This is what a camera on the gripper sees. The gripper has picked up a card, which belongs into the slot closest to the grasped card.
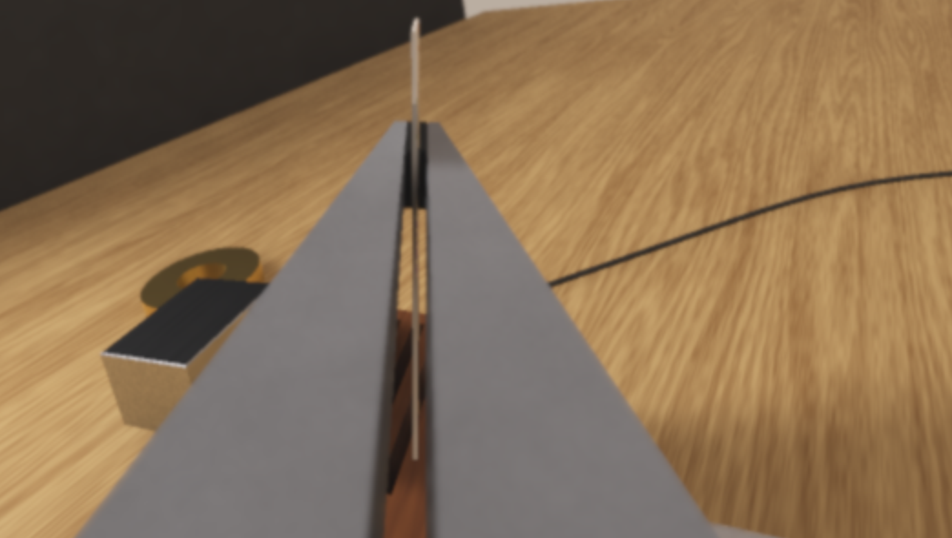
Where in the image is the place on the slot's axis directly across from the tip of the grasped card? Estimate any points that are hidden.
(418, 381)
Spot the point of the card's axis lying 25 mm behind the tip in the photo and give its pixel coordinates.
(416, 284)
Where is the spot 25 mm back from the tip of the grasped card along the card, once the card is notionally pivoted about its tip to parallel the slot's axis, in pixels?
(418, 291)
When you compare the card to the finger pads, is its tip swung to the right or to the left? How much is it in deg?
Right, 1 degree
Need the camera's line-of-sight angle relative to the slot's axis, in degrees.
48 degrees
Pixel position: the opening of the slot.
(418, 396)
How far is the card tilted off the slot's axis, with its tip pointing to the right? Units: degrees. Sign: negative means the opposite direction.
1
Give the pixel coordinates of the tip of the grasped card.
(416, 381)
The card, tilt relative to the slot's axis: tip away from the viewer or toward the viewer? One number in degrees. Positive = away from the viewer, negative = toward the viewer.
-8
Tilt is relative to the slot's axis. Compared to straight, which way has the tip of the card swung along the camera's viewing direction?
Toward the camera
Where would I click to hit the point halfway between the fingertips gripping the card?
(416, 147)
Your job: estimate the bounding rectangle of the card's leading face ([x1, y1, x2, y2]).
[413, 327, 419, 455]
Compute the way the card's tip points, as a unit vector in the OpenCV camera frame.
[0.00, 0.98, 0.18]
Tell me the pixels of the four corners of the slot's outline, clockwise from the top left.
(437, 326), (448, 328), (391, 495), (376, 491)
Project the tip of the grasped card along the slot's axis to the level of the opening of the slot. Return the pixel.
(416, 396)
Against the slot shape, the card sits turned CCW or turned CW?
CCW
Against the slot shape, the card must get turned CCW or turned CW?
CW
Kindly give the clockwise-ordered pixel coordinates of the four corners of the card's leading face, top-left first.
(415, 327), (419, 327), (417, 455), (413, 455)
